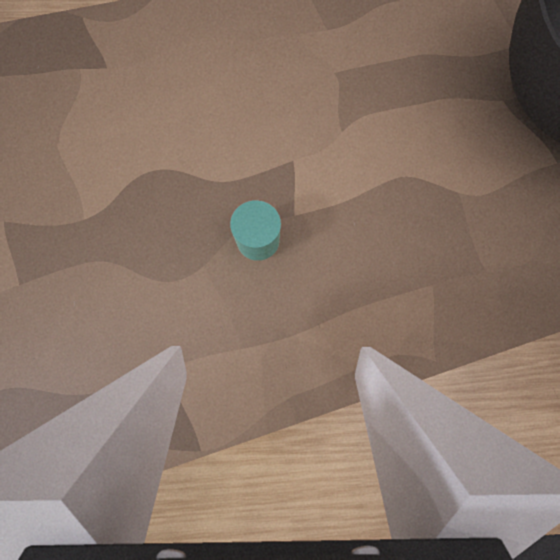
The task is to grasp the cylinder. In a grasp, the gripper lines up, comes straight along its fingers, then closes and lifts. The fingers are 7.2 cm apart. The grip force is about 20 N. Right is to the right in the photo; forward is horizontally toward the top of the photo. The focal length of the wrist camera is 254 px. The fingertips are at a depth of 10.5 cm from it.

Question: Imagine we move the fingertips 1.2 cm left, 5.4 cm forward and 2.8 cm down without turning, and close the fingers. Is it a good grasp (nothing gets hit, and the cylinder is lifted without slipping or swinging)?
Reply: No.

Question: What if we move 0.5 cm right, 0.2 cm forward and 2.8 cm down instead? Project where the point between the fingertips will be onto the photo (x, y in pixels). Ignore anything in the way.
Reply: [282, 350]

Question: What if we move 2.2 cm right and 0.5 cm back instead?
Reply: [324, 372]
